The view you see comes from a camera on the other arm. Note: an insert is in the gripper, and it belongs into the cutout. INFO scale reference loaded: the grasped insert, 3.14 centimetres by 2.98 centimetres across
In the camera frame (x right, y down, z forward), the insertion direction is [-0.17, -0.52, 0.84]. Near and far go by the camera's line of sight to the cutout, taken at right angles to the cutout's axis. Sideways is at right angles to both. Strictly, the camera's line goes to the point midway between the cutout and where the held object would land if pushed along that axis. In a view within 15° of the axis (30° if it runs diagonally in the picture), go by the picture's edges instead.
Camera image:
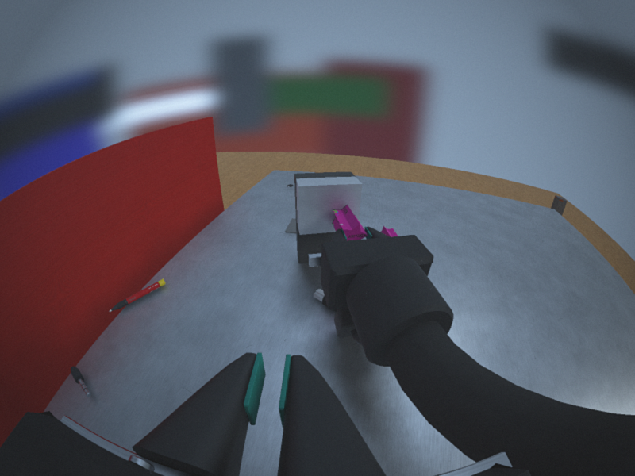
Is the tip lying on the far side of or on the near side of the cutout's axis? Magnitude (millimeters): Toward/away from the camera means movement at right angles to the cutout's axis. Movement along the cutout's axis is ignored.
0.0 mm
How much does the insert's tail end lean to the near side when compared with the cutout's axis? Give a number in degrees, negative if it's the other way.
0
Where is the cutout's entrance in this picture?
[342, 215]
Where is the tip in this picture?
[342, 216]
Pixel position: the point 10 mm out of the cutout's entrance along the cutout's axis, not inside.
[344, 219]
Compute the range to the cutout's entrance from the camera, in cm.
32.3 cm
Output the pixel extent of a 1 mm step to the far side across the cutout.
0.7
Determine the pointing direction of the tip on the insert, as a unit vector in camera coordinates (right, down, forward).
[-0.17, -0.52, 0.84]
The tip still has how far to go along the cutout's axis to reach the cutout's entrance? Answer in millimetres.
1.3 mm
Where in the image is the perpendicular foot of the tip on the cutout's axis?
[342, 216]
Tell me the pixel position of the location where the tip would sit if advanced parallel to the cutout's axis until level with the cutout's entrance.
[342, 215]
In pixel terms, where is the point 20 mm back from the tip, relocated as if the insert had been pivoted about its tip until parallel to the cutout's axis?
[347, 223]
